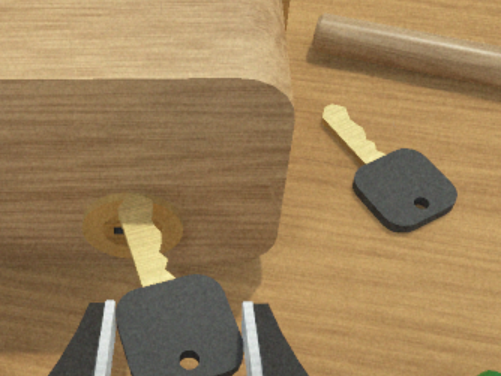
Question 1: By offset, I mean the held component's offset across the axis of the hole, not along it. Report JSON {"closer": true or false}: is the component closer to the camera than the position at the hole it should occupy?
{"closer": true}
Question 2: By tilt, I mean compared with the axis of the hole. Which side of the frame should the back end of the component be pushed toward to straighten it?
Left
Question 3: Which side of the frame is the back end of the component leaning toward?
Right
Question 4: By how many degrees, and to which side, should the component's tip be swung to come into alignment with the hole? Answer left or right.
17 degrees, right
